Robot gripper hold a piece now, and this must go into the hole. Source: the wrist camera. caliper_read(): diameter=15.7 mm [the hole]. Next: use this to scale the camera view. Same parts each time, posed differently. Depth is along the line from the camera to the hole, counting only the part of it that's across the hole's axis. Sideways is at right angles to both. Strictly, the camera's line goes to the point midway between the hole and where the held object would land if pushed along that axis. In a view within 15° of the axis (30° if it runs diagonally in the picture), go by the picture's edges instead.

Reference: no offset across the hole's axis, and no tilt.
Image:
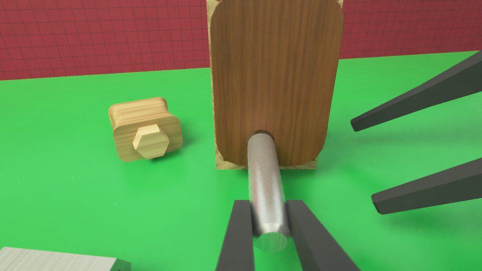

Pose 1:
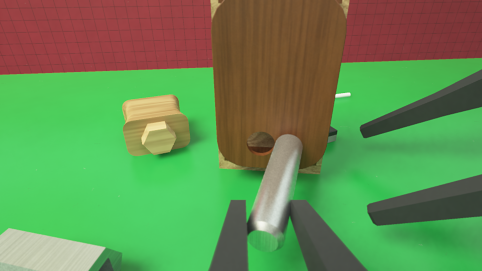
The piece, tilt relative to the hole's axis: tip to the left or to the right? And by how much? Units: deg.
Right, 10°
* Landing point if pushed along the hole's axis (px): (289, 143)
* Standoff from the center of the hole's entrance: 1.1 mm

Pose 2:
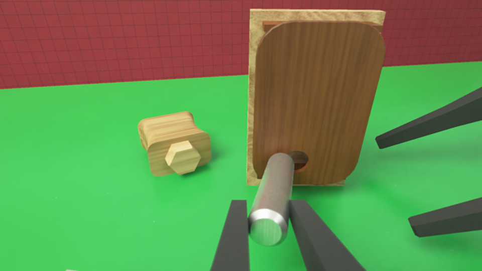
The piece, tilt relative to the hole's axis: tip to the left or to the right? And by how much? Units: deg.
Right, 8°
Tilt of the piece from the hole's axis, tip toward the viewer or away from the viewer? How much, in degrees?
Away, 17°
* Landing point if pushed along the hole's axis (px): (280, 161)
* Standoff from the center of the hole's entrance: 2.6 mm

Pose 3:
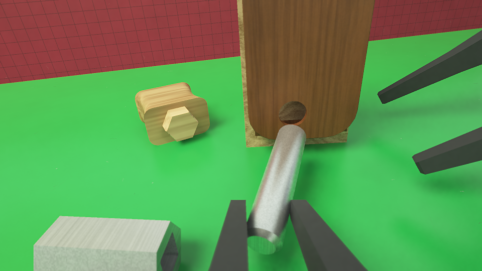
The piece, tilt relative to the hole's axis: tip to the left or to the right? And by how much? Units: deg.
Right, 20°
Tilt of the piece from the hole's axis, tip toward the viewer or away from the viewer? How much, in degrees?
Toward, 2°
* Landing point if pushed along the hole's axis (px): (289, 123)
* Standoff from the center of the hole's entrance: 12.2 mm

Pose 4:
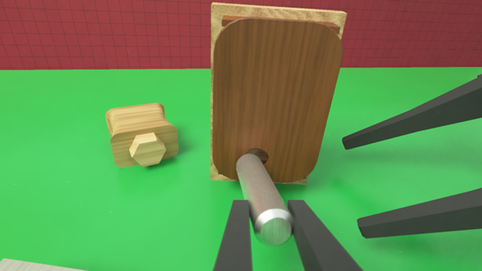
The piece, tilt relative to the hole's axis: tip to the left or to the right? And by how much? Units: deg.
Left, 8°
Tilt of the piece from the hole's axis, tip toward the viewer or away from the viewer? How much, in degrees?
Away, 17°
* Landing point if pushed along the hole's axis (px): (248, 161)
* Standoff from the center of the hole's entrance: 3.2 mm

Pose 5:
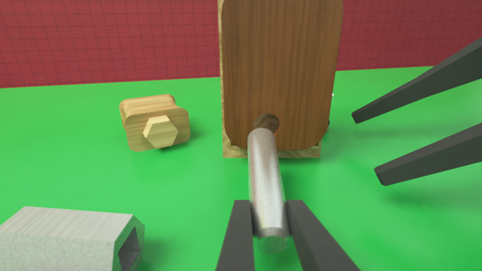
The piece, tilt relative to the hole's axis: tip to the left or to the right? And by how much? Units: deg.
Right, 2°
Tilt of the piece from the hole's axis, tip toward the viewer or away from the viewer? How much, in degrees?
Toward, 9°
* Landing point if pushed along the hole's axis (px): (259, 128)
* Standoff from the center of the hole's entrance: 12.6 mm

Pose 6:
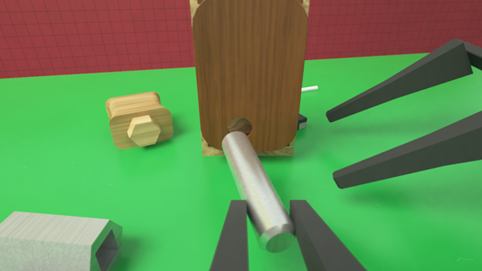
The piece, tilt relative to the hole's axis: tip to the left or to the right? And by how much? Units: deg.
Left, 15°
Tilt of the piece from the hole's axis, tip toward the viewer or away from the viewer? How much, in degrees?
Toward, 3°
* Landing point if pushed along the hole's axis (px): (235, 121)
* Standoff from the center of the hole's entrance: 23.5 mm

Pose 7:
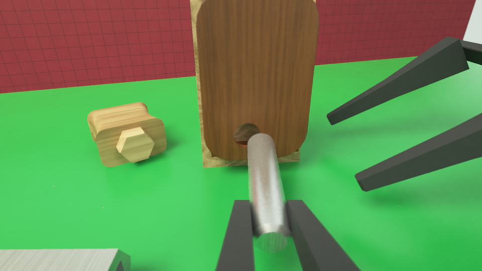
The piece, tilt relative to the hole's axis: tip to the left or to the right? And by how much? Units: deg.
Right, 7°
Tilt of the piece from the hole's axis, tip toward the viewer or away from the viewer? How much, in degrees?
Toward, 1°
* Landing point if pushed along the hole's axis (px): (257, 136)
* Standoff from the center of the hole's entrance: 8.9 mm
